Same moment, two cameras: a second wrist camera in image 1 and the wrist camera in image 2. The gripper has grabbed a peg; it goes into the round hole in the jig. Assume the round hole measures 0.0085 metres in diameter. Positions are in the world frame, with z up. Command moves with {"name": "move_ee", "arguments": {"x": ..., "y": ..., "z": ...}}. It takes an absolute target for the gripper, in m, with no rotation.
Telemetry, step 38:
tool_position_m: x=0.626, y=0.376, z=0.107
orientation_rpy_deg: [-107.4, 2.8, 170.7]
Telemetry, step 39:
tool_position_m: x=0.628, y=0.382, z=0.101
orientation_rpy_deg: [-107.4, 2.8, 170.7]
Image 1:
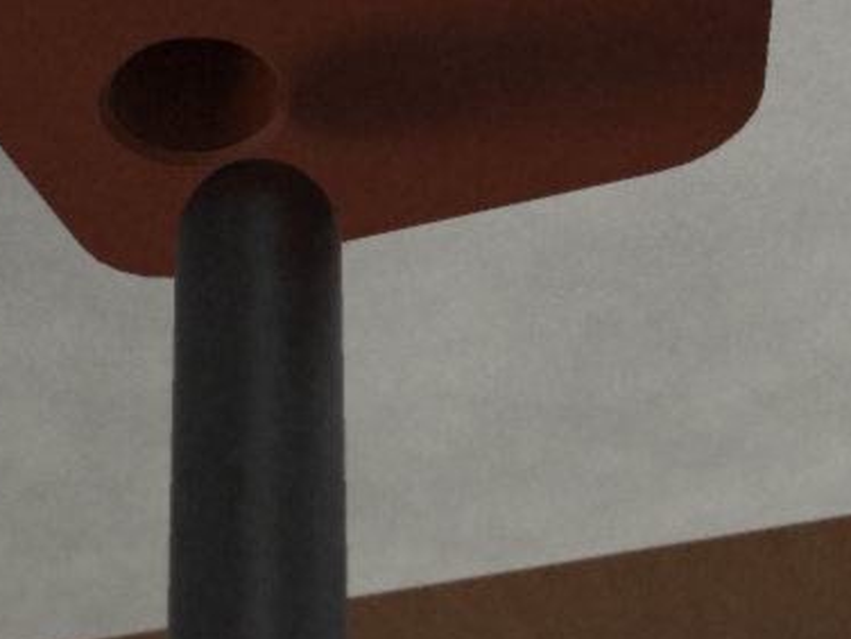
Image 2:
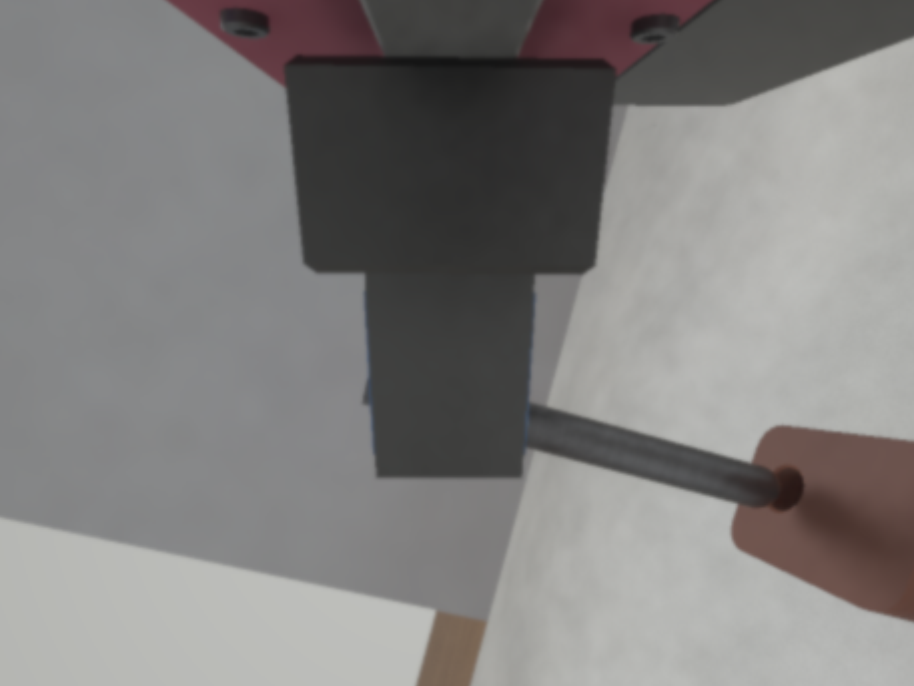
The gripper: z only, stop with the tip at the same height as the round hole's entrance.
{"name": "move_ee", "arguments": {"x": 0.628, "y": 0.382, "z": 0.097}}

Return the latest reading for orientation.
[-107.4, 2.8, 170.7]

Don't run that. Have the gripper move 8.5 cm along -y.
{"name": "move_ee", "arguments": {"x": 0.628, "y": 0.297, "z": 0.101}}

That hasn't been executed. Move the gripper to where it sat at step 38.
{"name": "move_ee", "arguments": {"x": 0.626, "y": 0.376, "z": 0.107}}
